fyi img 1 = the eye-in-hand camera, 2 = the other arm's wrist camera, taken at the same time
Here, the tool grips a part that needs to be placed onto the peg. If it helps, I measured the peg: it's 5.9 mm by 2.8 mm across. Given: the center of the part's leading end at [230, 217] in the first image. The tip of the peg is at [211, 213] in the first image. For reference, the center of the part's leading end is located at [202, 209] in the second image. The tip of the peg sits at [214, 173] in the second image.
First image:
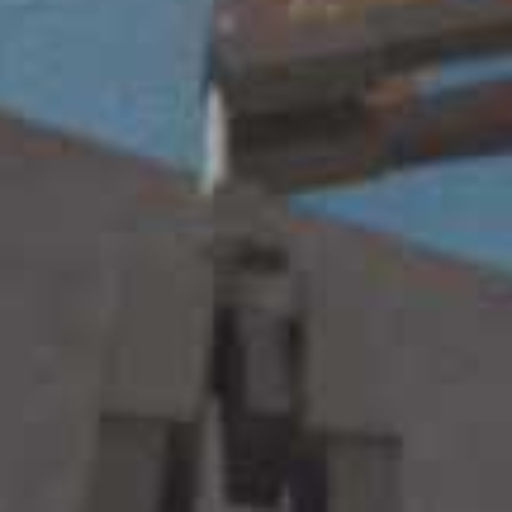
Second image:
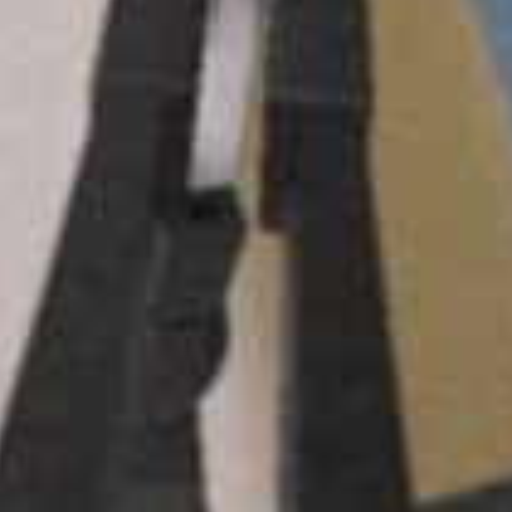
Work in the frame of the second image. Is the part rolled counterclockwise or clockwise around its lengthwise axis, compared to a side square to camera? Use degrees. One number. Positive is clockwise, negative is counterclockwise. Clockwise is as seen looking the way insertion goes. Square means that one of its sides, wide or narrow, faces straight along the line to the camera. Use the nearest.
28
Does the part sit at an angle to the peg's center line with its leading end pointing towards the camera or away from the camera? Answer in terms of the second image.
away
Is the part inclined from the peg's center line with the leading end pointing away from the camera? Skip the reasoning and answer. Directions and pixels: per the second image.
yes
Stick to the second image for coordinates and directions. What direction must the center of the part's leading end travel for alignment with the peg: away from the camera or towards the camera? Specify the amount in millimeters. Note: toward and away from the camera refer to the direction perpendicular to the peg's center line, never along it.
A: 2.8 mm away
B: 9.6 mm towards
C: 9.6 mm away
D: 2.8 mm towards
A
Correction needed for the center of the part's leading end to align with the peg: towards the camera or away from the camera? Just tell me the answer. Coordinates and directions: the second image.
away
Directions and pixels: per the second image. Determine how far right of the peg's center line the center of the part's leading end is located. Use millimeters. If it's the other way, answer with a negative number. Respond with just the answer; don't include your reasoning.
-0.9
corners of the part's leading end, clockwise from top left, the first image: [212, 176], [265, 186], [248, 257], [196, 247]
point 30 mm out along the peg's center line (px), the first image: [204, 332]
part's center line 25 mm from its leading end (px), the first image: [241, 295]
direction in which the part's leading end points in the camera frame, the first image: [-0.04, -0.36, 0.93]
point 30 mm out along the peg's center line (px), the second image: [198, 302]
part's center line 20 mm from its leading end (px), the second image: [174, 305]
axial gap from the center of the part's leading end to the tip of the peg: 3.7 mm
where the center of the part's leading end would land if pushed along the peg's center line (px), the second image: [204, 192]
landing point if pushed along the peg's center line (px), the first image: [231, 204]
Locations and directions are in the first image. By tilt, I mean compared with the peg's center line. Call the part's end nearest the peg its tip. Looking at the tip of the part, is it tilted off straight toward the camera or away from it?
Away
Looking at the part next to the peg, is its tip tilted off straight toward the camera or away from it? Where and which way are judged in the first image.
Its tip is tilted off away from the camera.
